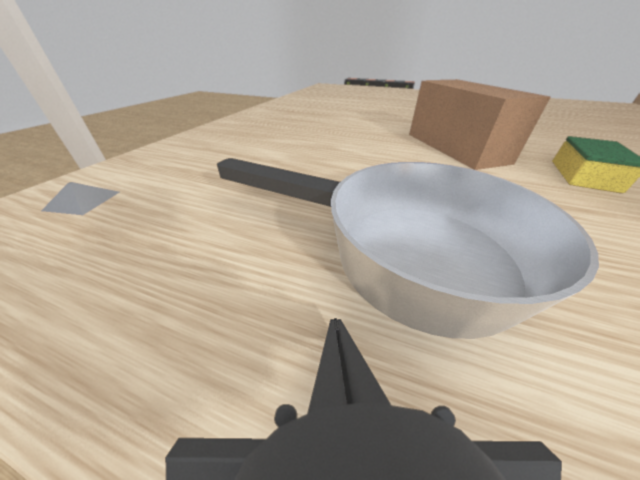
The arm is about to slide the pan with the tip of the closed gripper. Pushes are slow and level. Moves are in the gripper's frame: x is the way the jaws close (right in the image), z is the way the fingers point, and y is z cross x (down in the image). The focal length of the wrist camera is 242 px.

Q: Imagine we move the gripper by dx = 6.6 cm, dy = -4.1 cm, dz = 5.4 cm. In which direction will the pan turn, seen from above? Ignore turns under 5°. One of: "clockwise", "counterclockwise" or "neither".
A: neither

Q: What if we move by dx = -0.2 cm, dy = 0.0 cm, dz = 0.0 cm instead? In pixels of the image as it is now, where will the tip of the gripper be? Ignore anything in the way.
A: (332, 329)

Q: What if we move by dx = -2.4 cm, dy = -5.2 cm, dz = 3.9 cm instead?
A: (302, 241)

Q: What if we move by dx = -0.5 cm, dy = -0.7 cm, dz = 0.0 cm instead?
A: (326, 319)

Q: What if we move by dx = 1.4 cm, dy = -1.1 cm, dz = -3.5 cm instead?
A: (369, 338)

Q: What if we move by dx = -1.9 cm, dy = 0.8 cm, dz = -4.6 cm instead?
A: (297, 393)

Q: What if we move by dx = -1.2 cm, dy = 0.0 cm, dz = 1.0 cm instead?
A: (316, 323)
